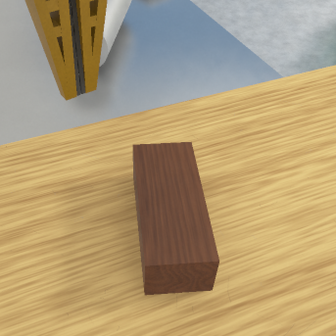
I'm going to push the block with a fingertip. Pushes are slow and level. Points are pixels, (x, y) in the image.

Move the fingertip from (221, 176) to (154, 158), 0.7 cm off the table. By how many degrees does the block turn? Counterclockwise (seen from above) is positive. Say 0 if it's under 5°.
26
